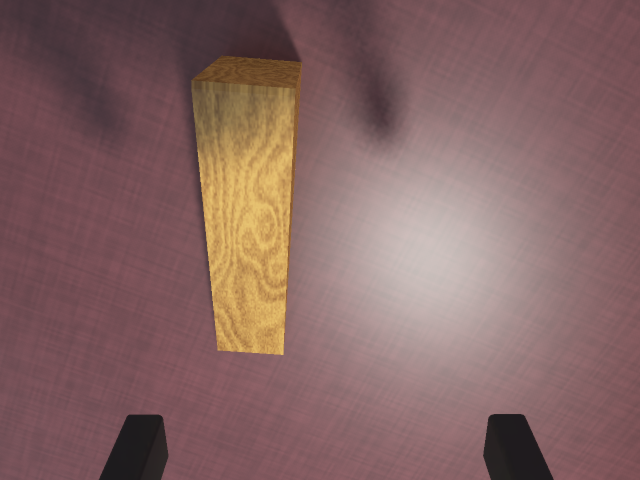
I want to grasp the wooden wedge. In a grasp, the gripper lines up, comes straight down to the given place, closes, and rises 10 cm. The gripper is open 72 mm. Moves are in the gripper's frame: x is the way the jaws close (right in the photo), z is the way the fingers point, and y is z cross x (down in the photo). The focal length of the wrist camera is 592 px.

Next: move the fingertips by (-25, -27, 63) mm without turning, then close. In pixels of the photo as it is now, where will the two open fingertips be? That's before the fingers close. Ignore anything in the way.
(125, 220) and (361, 219)

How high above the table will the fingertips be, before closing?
30 mm

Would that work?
Yes.

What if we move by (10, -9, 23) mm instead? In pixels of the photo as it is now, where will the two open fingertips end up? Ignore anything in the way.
(221, 343) and (504, 343)
